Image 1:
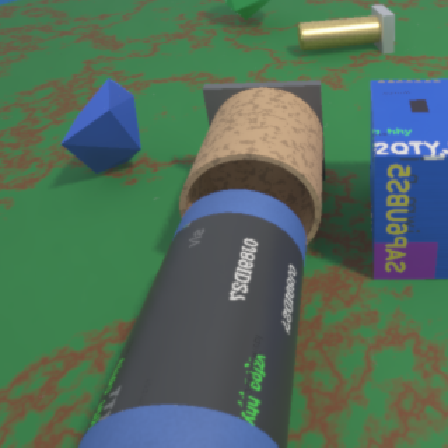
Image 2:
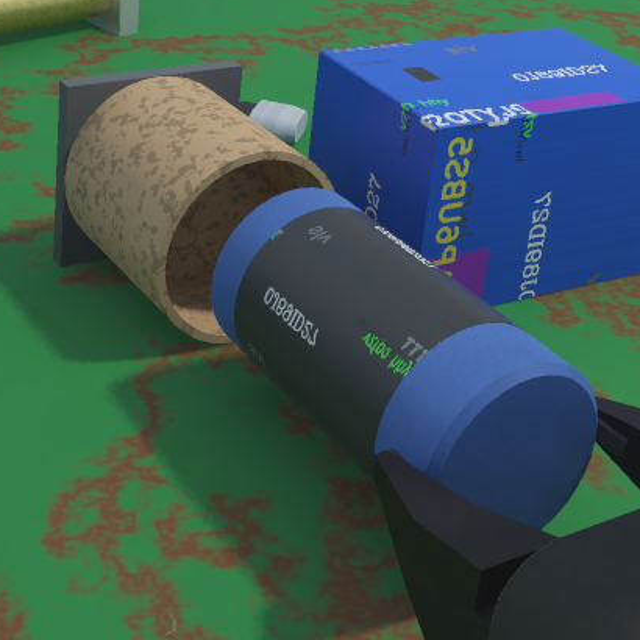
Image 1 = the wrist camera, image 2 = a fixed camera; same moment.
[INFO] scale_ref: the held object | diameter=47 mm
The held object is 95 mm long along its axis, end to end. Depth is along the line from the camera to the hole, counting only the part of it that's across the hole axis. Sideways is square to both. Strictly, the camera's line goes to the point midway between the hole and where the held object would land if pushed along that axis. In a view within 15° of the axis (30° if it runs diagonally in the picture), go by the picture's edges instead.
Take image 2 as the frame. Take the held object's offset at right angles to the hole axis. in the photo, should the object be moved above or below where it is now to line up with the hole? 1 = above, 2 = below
2
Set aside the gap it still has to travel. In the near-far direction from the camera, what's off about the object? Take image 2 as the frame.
It's too near the camera.
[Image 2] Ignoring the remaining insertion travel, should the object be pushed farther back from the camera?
Yes.
